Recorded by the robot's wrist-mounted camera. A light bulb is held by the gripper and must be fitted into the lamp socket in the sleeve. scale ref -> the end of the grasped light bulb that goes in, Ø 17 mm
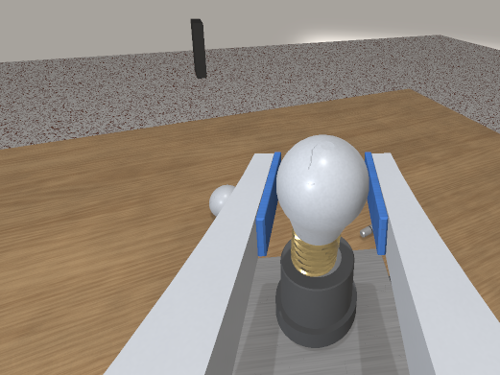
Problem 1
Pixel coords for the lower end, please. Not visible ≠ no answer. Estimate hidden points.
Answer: (313, 254)

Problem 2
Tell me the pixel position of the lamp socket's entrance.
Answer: (317, 256)

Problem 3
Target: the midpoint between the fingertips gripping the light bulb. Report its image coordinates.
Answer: (323, 166)

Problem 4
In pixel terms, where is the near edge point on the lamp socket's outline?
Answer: (317, 277)

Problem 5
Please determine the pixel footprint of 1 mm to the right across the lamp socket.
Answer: 2.6

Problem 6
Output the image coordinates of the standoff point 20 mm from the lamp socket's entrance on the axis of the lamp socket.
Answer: (319, 212)

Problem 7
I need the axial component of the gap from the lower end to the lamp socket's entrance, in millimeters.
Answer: 7 mm

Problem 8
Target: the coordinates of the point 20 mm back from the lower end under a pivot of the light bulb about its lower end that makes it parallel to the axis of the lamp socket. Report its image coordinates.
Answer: (314, 208)

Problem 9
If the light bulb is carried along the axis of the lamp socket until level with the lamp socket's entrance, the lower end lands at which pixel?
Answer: (313, 270)

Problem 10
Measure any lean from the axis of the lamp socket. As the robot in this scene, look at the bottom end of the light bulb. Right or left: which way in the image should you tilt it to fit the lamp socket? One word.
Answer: right

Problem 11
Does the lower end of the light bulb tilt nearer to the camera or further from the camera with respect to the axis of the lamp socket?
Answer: further

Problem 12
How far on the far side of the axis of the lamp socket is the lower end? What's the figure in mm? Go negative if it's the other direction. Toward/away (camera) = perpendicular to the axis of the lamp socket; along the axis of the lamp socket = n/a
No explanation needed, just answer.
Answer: -6

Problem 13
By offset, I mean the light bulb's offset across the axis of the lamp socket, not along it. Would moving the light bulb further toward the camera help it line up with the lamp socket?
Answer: No
